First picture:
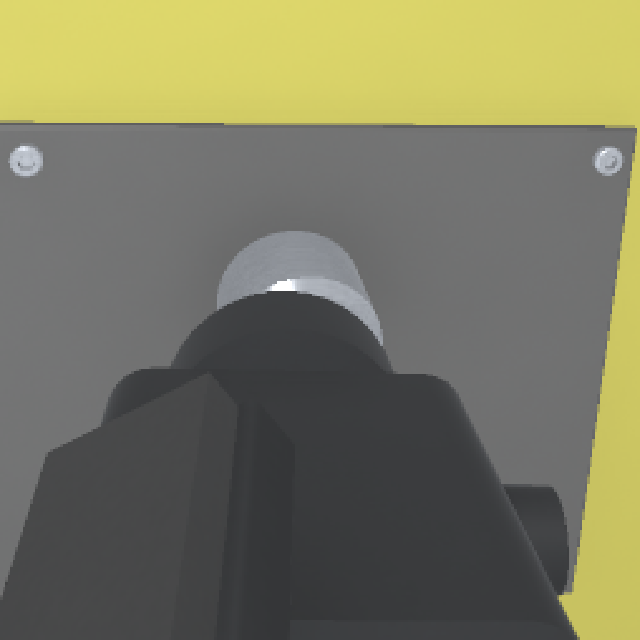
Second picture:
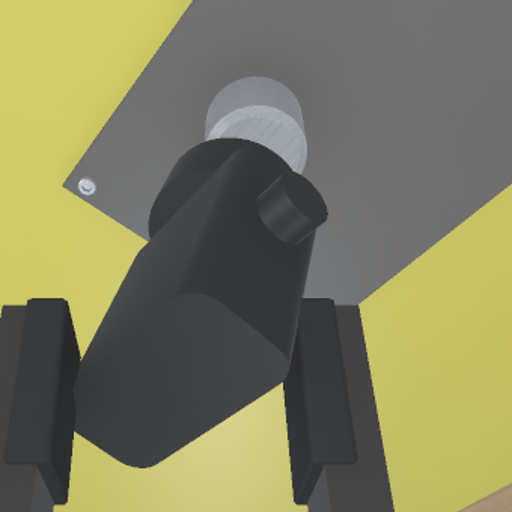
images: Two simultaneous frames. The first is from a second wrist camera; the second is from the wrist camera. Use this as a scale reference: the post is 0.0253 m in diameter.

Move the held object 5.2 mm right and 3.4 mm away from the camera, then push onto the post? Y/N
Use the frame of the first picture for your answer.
No. Tilt the held object's tail end 2.9° right and 10.7° away from the camera, pivoting on its leading end. Then make that move, and guide it straight on.
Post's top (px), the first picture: (306, 357)
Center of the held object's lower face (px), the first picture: (280, 404)
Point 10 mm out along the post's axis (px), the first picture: (316, 395)
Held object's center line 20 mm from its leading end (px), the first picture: (286, 477)
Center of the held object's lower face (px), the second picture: (233, 204)
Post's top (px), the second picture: (255, 159)
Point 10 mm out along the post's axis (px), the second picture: (256, 180)
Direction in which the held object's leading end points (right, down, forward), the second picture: [0.25, -0.67, 0.70]
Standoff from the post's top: 14.5 mm
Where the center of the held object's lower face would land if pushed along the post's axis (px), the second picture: (233, 172)
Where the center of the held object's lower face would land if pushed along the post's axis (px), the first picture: (268, 348)
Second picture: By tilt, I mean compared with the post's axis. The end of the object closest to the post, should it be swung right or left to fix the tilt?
It should be swung left.
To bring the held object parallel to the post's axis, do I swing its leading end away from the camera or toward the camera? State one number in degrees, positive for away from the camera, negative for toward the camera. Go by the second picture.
-2.2
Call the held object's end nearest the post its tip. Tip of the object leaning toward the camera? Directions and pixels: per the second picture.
No
